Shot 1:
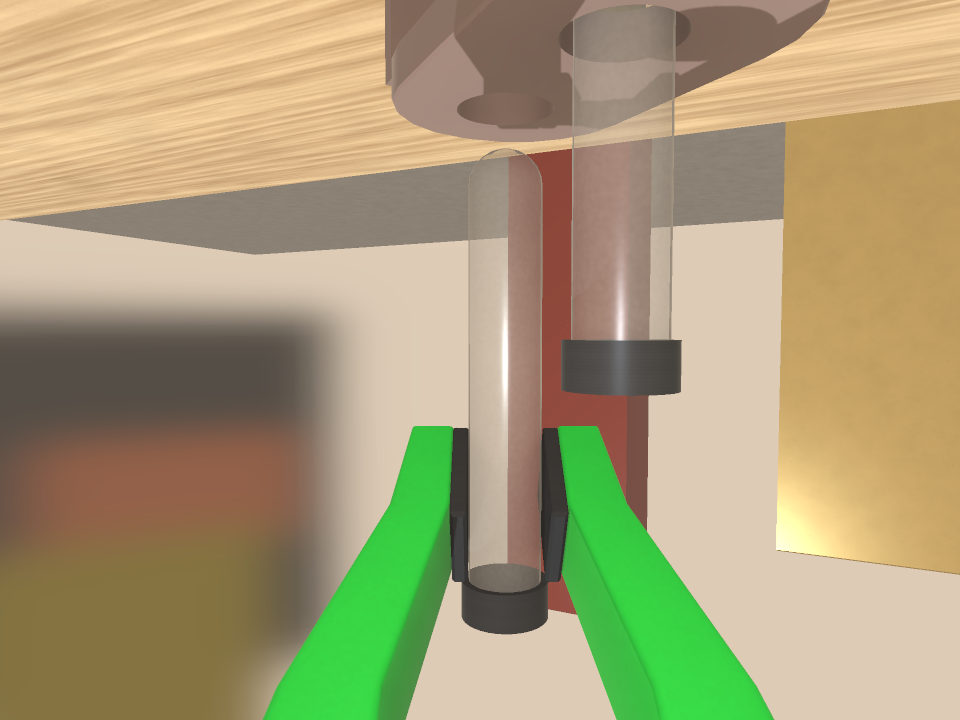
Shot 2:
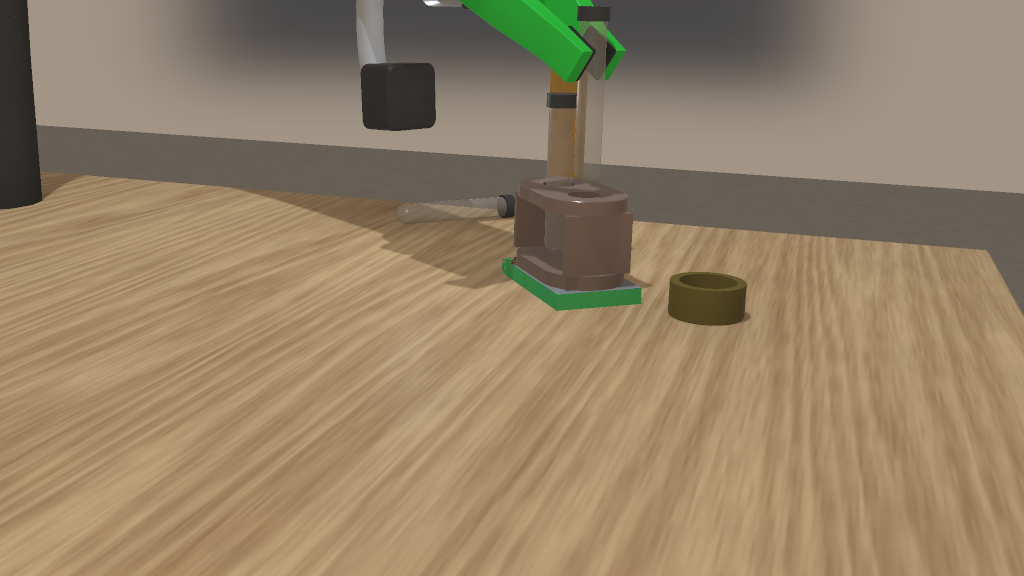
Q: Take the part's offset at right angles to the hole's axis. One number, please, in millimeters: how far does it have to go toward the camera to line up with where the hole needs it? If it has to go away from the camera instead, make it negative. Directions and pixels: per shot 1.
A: +1 mm
